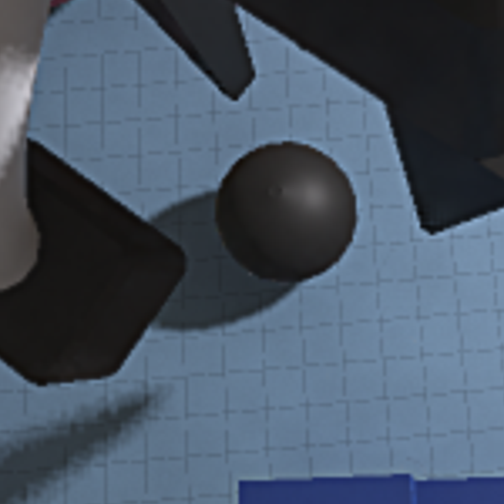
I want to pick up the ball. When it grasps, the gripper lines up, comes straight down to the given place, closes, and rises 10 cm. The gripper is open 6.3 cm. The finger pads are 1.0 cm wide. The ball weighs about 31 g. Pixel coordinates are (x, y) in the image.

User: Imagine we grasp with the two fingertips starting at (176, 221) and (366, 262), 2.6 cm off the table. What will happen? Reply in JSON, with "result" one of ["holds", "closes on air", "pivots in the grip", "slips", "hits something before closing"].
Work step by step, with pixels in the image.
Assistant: Way in: clear.
The fingers overlap it by 1.9 cm from their tips.
Width at the pads: 4.1 cm
Once gripped, the pads press on it about 20° from head-on.
Weight: about 31 g
Center of mass: (286, 212), 1.1 cm horizontally from the middle of where it's gripped
The pads can hold that.
Answer: {"result": "holds"}
